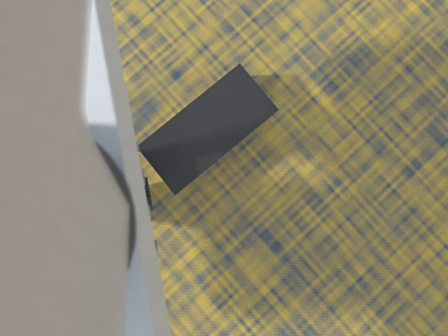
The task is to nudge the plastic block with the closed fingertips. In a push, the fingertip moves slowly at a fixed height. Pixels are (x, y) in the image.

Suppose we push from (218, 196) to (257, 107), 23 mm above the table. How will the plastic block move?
It slides, and turns counterclockwise by about 15° (seen from above).
